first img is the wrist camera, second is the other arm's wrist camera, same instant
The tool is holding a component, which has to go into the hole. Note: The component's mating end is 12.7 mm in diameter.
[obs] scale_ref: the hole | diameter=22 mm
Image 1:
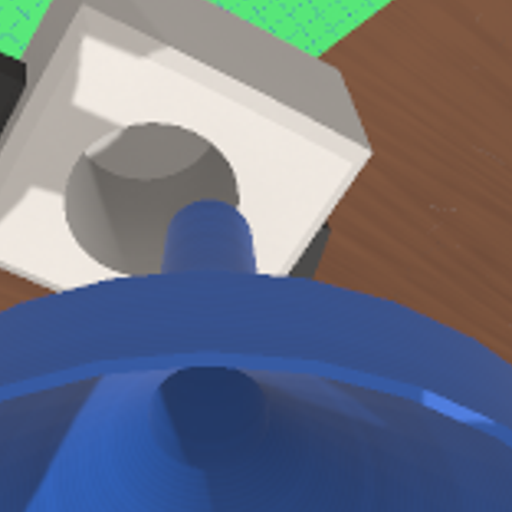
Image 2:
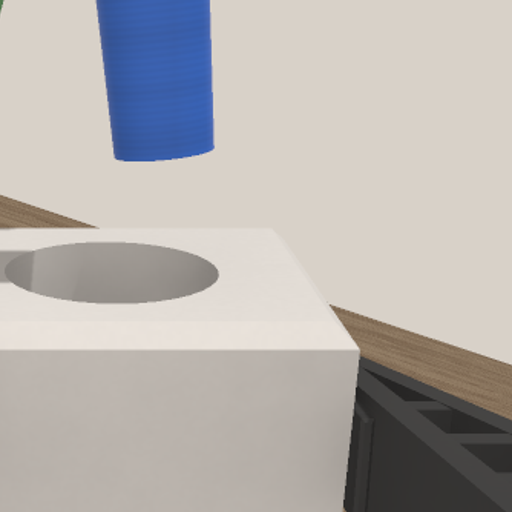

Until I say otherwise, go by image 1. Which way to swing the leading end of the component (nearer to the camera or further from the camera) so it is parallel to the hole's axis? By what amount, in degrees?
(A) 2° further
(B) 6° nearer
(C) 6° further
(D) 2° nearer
B
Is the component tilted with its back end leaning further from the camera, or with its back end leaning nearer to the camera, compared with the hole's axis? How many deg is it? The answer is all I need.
6° nearer
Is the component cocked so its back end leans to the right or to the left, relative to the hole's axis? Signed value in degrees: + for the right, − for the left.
-3
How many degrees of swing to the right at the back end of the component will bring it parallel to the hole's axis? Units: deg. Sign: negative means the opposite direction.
3
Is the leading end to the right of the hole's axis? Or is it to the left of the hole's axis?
right
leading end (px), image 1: [209, 239]
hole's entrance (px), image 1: [151, 202]
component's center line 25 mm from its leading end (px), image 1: [209, 333]
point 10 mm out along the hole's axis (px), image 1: [154, 240]
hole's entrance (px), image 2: [111, 270]
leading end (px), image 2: [164, 152]
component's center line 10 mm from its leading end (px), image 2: [156, 50]
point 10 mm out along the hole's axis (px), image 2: [113, 173]
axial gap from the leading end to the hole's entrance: 11.3 mm
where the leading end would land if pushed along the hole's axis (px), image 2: [159, 260]
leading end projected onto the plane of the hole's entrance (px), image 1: [203, 197]
